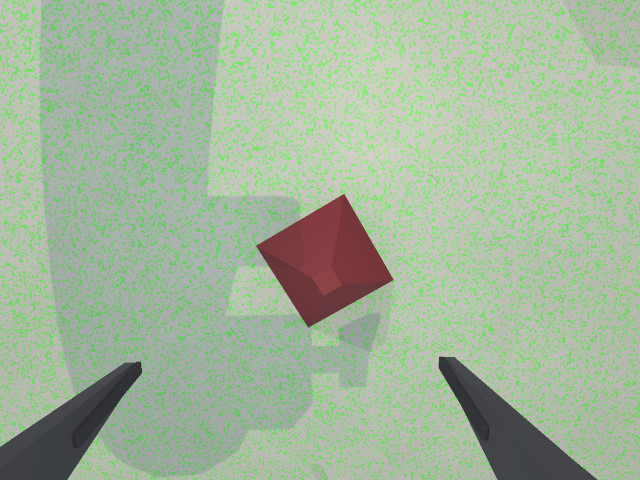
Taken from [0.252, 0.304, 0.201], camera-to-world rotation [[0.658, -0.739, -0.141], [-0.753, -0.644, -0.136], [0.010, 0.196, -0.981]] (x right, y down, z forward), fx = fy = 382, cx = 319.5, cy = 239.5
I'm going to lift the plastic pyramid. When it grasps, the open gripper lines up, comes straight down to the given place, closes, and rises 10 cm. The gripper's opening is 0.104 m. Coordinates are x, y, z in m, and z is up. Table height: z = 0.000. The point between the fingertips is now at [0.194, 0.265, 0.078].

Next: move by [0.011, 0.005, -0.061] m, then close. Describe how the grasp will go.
It slips out of the fingers as they lift.
